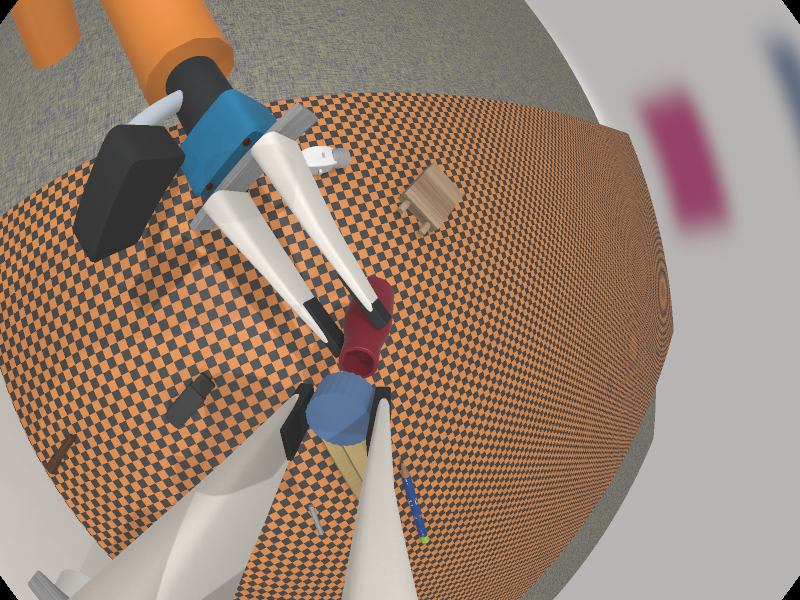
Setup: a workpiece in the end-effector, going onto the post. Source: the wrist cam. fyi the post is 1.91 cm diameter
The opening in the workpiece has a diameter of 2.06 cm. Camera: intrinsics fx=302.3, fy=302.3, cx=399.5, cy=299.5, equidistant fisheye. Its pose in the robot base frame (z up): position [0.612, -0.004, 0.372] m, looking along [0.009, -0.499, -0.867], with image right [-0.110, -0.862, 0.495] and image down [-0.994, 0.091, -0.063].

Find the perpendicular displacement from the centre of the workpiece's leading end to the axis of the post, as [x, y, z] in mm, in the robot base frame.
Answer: [2.8, -1.7, 2.8]
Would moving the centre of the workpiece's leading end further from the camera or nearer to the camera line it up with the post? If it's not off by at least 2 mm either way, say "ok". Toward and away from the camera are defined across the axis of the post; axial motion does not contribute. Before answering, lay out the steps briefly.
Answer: Leading end at (346, 397), post at (358, 363)
Gap along the axis ≈ 20.0 mm
Pushed straight on, it lands at (353, 369)
Its miss has a component of 6.5 px further from the camera
Scale that way ≈ 1.62 px/mm
Offset = 6.5 / 1.62 = 4.0 mm
So: nearer
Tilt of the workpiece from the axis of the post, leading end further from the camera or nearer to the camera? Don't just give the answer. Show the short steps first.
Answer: If it were straight, the workpiece would be seen about 45° from end-on
It's seen about 37° from end-on
Its rear end leans 45 - 37 = 8° nearer to the camera, so its leading end points further from the camera
So: further
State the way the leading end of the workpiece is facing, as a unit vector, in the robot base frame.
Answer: [0.28, -0.55, -0.79]
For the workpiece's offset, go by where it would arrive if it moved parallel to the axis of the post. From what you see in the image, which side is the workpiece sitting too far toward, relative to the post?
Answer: The left
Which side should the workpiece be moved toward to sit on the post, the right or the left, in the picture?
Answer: right
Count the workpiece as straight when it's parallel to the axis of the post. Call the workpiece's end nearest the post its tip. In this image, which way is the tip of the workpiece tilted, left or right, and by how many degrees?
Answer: Right, 4 degrees
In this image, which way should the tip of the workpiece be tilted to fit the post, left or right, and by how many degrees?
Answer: Left, 4 degrees
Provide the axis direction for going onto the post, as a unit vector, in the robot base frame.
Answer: [0.43, -0.51, -0.75]
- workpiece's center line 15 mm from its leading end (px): (338, 419)
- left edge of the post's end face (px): (338, 358)
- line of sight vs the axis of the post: 38 deg
